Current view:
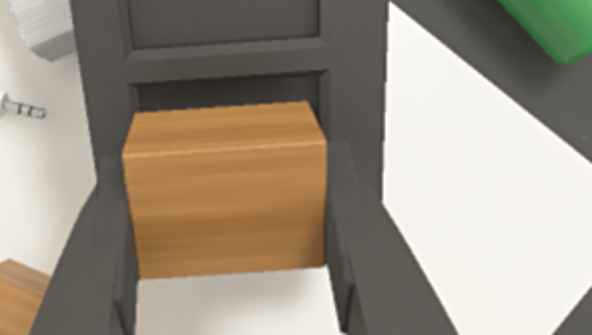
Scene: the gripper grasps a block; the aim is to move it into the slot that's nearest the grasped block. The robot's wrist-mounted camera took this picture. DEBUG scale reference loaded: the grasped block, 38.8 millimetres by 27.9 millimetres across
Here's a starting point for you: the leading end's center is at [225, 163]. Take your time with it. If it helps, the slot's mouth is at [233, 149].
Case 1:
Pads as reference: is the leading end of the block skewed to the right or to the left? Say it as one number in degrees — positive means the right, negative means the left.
0
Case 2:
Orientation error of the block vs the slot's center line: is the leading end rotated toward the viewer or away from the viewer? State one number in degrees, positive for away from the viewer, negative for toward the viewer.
0
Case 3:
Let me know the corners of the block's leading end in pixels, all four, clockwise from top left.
[138, 114], [304, 103], [306, 210], [150, 220]
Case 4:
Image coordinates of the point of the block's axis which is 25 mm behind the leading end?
[228, 209]
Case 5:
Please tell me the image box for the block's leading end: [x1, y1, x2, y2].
[138, 103, 306, 220]
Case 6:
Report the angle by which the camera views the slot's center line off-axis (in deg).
21°
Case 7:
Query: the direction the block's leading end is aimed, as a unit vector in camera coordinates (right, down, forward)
[-0.02, -0.40, 0.92]
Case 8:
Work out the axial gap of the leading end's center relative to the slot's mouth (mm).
9.3 mm
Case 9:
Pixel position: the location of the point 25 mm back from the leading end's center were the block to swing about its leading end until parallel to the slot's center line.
[228, 209]
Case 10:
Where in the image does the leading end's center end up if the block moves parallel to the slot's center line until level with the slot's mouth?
[224, 150]
